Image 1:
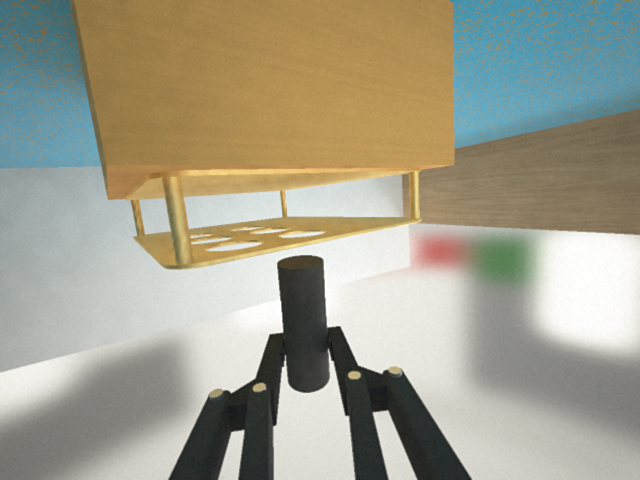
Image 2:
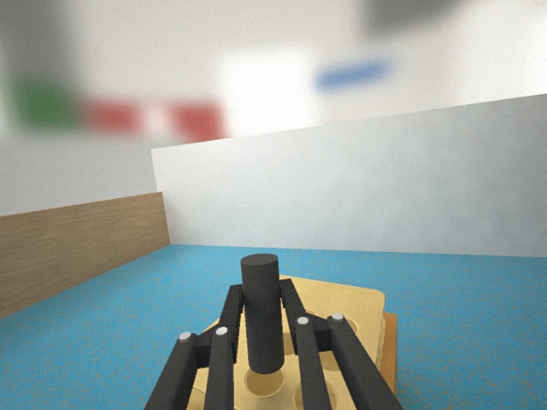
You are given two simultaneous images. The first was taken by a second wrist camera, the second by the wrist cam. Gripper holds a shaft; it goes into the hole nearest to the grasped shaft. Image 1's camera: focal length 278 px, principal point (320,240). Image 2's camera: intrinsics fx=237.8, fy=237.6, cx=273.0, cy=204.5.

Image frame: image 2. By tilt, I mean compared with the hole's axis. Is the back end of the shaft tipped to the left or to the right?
right
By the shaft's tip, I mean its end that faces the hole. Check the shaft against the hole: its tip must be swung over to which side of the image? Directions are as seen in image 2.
Right
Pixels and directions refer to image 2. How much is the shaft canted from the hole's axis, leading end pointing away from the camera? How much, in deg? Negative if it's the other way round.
-4.0
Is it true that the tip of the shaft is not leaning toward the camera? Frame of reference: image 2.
No
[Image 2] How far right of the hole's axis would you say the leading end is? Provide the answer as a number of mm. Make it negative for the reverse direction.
2.2
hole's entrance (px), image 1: (302,236)
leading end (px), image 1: (300,261)
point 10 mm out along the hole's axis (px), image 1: (304,257)
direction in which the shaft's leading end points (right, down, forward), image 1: [-0.05, -0.97, -0.22]
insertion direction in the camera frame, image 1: [-0.09, -0.98, -0.15]
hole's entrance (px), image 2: (264,377)
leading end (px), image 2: (266,360)
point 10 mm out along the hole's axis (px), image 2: (263,363)
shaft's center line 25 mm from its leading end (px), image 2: (263,321)
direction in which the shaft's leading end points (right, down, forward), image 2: [0.07, 0.99, 0.08]
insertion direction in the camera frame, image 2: [0.09, 0.98, 0.15]
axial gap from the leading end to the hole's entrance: 11.9 mm
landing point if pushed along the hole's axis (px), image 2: (268,376)
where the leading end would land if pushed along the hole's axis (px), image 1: (297,237)
